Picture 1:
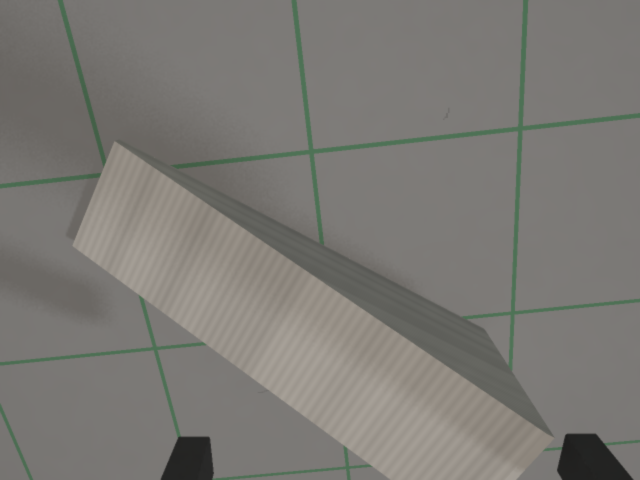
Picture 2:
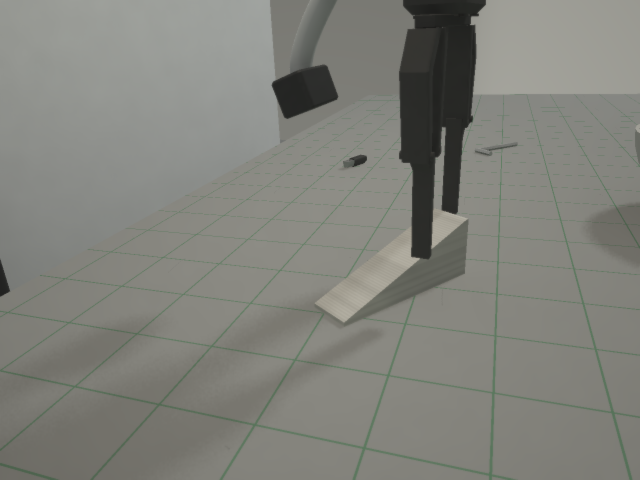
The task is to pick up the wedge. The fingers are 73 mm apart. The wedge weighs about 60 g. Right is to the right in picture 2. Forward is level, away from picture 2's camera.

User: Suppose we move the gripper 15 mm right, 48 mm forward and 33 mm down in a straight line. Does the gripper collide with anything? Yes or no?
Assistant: Yes
